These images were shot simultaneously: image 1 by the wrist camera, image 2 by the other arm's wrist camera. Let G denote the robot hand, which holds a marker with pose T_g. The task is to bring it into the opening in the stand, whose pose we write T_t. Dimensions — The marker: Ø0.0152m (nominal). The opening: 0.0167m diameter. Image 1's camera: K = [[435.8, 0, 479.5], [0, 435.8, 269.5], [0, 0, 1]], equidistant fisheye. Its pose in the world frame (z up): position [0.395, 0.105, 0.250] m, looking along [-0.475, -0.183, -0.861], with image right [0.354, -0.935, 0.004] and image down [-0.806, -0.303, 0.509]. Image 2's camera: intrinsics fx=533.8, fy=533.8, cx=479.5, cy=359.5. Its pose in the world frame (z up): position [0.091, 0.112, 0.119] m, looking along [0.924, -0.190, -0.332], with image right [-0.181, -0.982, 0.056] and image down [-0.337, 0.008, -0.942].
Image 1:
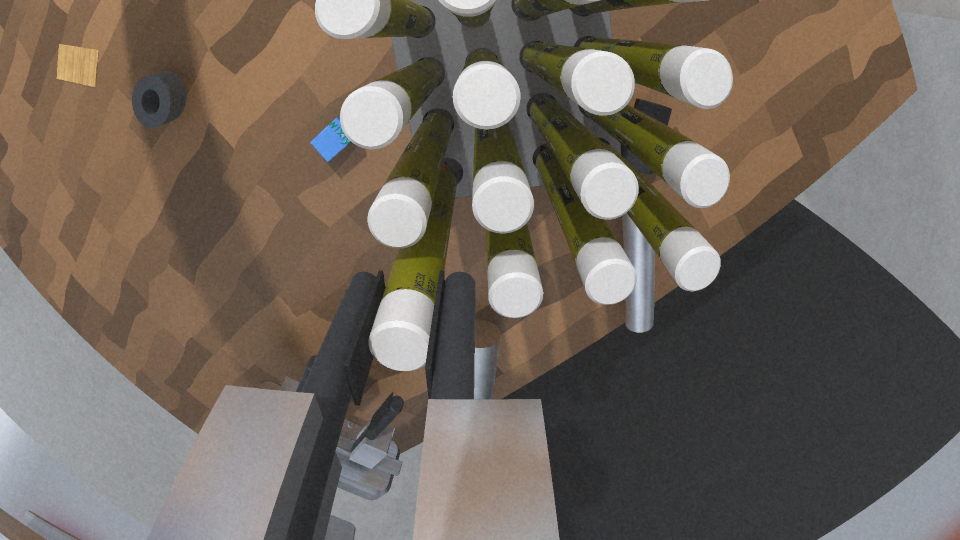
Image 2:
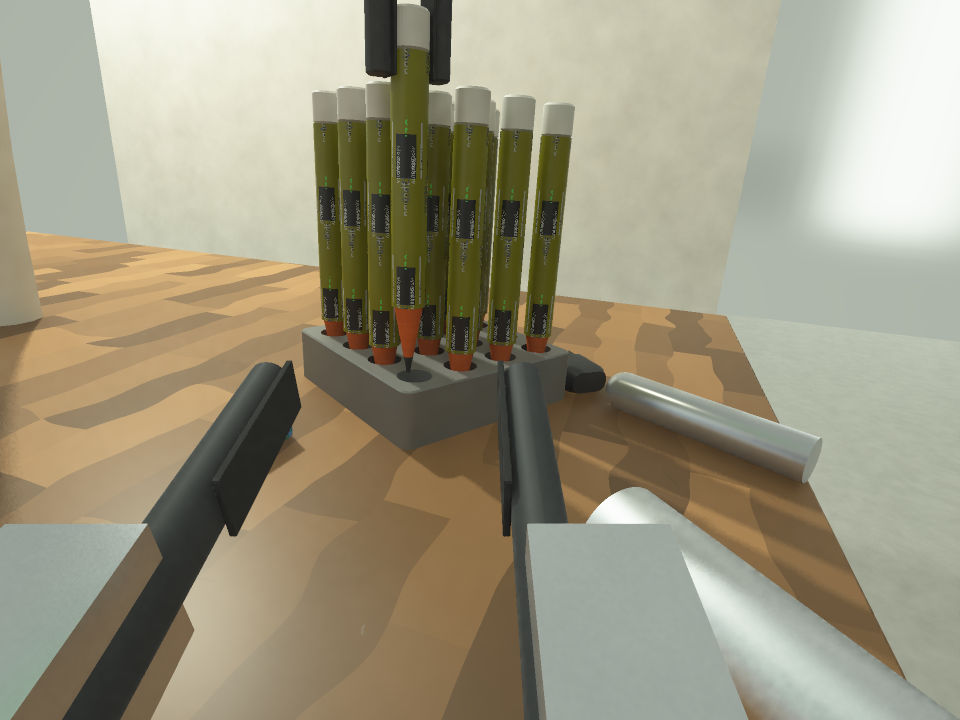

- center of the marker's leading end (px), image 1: x=445, y=163
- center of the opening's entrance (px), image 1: x=447, y=172
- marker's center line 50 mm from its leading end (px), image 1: x=436, y=196
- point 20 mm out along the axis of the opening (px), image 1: x=444, y=185
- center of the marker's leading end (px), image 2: x=408, y=372
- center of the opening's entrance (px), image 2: x=414, y=375
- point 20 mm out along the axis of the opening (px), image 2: x=415, y=334
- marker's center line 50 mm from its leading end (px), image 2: x=408, y=265
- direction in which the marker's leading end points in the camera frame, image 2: [-0.05, 0.94, 0.33]
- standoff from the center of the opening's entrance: 0.2 mm
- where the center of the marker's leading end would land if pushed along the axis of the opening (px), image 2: x=408, y=372
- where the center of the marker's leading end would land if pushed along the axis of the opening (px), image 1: x=445, y=163

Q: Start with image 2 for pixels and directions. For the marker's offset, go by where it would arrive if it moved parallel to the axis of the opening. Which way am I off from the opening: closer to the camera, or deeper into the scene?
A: Deeper into the scene.

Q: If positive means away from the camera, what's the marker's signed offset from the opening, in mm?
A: +4.3 mm

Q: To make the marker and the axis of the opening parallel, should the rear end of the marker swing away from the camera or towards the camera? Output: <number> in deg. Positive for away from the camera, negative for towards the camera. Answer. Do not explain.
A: 0

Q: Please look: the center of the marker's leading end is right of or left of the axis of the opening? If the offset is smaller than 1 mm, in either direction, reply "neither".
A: left

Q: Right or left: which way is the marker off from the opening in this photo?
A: It's off to the left.

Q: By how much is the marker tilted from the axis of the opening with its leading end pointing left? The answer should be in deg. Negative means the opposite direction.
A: 0
